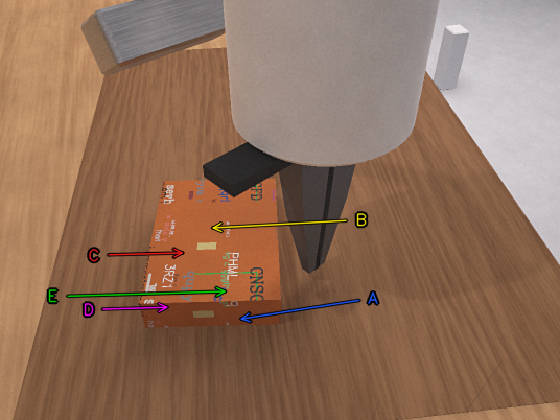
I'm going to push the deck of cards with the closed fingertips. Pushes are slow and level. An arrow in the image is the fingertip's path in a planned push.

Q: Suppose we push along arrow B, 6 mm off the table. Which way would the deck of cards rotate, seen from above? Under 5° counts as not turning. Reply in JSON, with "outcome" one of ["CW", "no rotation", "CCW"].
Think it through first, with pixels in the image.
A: The push goes from [346, 220] to [213, 227].
In the image, it goes mostly left.
The center of mass is at [216, 245]. Projected to the push's height, it's at [217, 249].
The push's line passes above the center of mass.
Pushing left, above the center of mass, turns it counterclockwise.
Answer: {"outcome": "CCW"}
